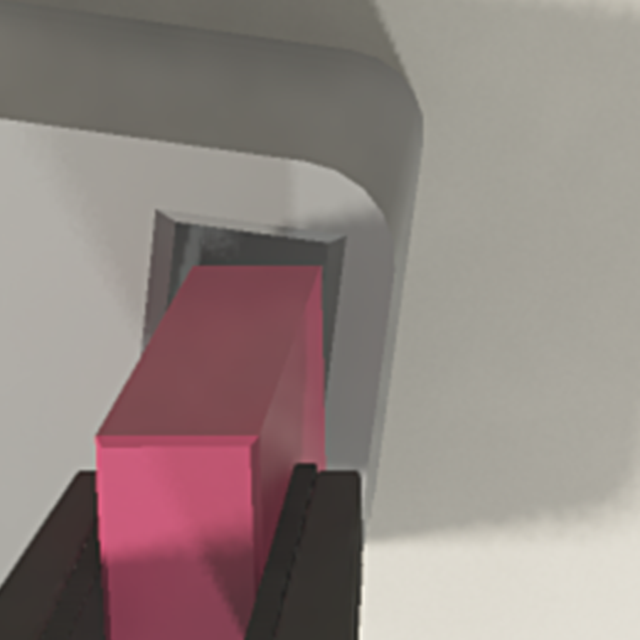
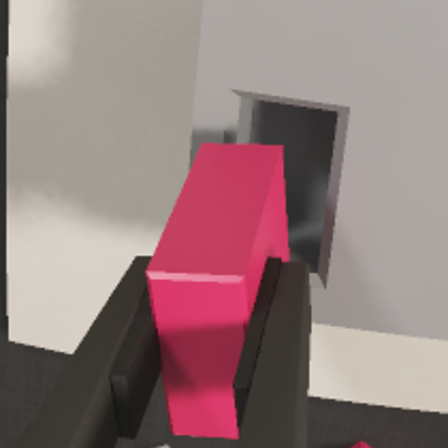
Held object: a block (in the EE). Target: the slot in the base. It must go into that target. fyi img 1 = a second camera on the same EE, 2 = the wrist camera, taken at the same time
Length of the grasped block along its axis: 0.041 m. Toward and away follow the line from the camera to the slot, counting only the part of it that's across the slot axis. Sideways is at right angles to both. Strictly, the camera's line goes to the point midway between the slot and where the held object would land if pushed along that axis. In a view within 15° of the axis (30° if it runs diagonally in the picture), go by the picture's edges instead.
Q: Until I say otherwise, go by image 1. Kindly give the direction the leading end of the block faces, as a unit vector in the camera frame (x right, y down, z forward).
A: [-0.01, -0.18, 0.98]
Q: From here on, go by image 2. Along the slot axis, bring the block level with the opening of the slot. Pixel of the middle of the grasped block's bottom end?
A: (254, 200)
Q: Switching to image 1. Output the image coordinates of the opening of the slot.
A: (233, 374)
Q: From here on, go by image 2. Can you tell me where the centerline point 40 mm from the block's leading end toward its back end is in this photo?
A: (206, 357)
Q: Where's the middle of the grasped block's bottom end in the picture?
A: (248, 218)
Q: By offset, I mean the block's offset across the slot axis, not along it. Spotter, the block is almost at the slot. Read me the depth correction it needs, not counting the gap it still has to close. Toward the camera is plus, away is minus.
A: +2.8 mm
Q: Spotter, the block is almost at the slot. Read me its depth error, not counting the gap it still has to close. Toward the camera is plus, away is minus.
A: -2.8 mm
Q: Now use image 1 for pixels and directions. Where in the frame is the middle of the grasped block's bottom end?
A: (262, 392)
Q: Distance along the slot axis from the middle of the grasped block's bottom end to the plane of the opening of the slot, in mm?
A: 7.1 mm
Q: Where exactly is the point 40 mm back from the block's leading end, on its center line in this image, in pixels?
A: (185, 593)
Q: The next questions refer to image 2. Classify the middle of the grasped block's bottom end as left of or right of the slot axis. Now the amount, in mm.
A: Left, 3.7 mm
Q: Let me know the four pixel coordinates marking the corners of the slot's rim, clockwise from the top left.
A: (238, 101), (337, 116), (316, 279), (223, 264)
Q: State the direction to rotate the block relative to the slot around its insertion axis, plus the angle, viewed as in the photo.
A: clockwise, 8°
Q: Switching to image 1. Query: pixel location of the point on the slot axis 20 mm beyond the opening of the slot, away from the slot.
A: (197, 465)
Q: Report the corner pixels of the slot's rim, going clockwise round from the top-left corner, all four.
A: (171, 228), (326, 249), (293, 514), (143, 495)
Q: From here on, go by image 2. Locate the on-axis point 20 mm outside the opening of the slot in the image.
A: (262, 247)
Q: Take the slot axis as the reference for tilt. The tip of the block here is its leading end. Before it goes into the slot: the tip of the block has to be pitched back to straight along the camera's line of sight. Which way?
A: Away from the lens
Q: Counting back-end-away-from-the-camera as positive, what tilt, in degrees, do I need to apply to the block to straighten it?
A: -3 degrees
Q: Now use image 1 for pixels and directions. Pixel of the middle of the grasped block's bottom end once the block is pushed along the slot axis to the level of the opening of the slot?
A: (272, 362)
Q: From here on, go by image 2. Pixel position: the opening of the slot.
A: (278, 193)
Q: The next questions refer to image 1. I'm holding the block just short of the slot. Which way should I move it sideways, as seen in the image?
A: Left.
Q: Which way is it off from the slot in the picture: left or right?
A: Right
